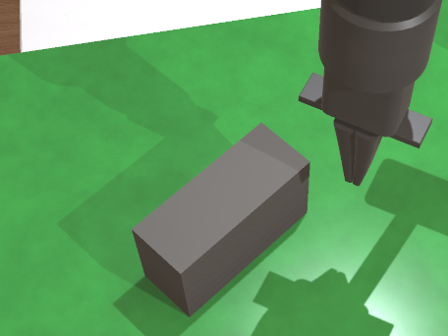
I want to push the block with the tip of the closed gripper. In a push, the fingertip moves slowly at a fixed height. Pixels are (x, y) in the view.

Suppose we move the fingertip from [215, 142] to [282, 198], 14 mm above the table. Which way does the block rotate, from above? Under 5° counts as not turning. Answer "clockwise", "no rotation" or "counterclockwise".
clockwise
